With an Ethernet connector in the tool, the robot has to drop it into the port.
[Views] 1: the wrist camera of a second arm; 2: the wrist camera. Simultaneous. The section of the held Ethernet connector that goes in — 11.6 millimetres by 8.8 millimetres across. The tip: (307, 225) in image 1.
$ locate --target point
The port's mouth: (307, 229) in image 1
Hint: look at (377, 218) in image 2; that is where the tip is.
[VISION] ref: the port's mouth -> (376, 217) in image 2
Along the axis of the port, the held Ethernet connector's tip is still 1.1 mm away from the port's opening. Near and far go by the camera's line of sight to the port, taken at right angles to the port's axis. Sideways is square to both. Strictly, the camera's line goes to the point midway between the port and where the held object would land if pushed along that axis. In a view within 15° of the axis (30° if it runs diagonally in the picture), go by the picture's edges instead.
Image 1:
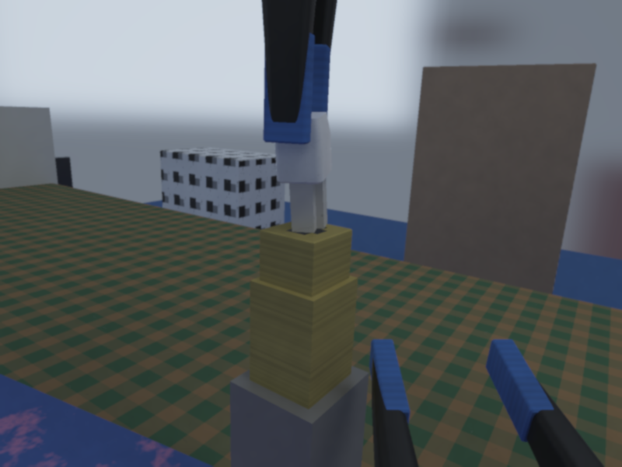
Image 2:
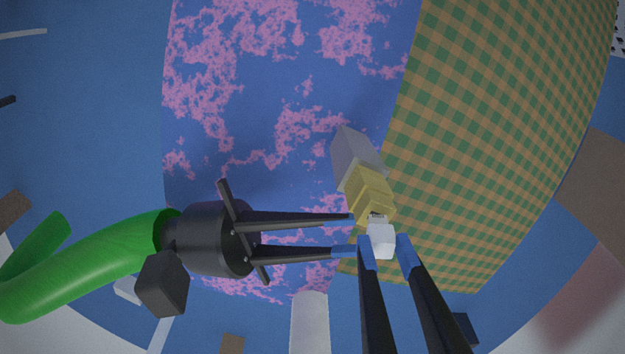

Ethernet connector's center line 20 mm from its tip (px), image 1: (304, 159)
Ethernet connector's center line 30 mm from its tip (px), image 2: (381, 248)
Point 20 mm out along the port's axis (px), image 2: (383, 237)
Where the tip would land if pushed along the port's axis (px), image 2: (376, 217)
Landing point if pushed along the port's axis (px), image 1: (307, 229)
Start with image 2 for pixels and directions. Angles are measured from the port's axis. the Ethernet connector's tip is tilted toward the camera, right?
no
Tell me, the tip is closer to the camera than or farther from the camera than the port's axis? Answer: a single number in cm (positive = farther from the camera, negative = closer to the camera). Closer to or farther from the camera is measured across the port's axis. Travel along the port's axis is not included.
0.02
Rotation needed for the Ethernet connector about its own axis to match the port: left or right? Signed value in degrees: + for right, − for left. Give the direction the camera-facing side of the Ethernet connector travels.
23
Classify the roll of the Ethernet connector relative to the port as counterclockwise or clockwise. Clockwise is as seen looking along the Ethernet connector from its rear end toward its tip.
Counterclockwise
